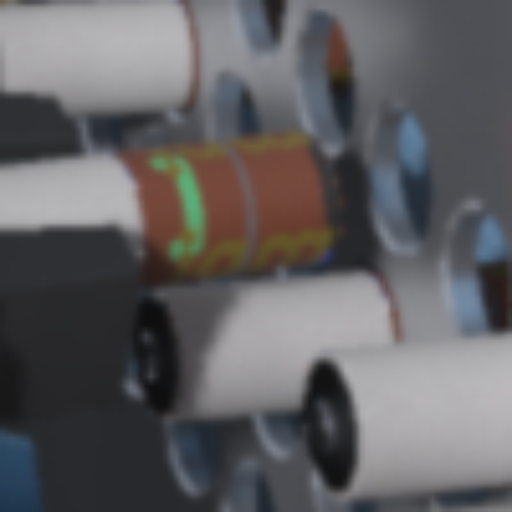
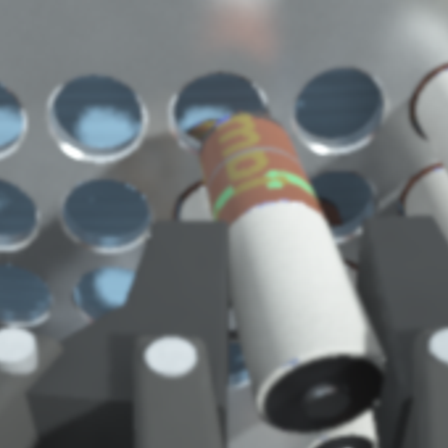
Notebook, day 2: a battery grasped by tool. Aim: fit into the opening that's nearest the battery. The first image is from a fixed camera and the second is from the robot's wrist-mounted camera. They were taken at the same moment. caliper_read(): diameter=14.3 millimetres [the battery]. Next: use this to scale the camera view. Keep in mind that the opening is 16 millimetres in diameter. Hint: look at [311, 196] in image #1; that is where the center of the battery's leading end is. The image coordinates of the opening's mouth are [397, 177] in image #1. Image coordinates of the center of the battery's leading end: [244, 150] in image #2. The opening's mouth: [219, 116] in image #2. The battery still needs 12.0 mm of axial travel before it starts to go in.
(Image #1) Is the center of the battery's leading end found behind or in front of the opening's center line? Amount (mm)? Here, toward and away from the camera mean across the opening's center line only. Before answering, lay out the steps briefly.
Image #1: tip at [311, 196], opening at [397, 177]
Image #2: tip at [244, 150], opening at [219, 116]
Let g be the gap along the axis, d the offset away from image #1's camera, and s the offset downward in image #1
s ≈ 1.3 mm
In image #1 it looks 9.6 mm out along the axis: 0.91 g + 0.43 d = 9.6
In image #2 it looks 3.3 mm across the axis (right is positive): -0.87 d + 0.49 s = 3.3
Solving: g = 12.0 mm, d = -3.1 mm
Answer: in front, 3.1 mm
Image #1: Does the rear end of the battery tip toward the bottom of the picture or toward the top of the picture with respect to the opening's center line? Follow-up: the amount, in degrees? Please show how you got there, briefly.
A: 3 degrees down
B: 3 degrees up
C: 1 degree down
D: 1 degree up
Tip at [311, 196]
20 mm back along its center line: [147, 217]
If it were straight, that would be at [141, 208]
The difference has a component of 9.7 px toward the bottom of the picture
At about 9.62 px/mm, that's 9.7 / 9.62 = 1.0 mm
Its rear end leans asin(1.0 / 20) = 3° that way, so its tip points toward the top of the picture
Answer: A
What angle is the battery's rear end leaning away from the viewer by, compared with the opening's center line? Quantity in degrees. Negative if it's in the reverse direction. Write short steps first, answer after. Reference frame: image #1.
Tip at [311, 196]
20 mm back along its center line: [147, 217]
If it were straight, that would be at [141, 208]
The difference has a component of 4.5 px toward the viewer
At about 3.36 px/mm, that's 4.5 / 3.36 = 1.3 mm
Its rear end leans asin(1.3 / 20) = 4° that way, so its tip points away from the viewer
Answer: -4
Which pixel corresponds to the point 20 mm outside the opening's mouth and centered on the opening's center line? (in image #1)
[232, 189]
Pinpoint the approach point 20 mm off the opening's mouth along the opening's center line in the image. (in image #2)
[226, 183]
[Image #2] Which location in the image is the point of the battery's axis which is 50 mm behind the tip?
[324, 396]
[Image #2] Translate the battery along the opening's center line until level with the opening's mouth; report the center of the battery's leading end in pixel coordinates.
[238, 112]
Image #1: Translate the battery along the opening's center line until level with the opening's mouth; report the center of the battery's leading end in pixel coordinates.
[410, 188]
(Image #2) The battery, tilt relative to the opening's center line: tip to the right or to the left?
left
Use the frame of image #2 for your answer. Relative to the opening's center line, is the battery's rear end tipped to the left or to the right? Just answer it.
right
